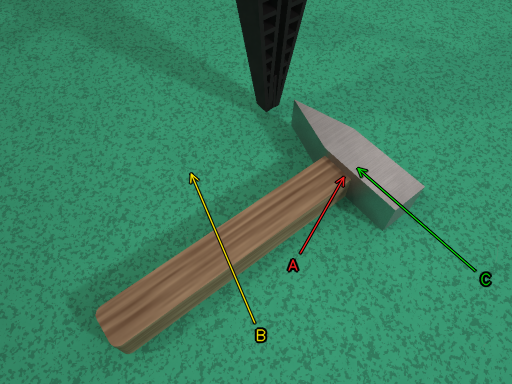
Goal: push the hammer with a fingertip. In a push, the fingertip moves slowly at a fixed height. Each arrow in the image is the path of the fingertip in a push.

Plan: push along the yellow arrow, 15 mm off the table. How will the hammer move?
It slides, and turns clockwise by about 40° (seen from above).
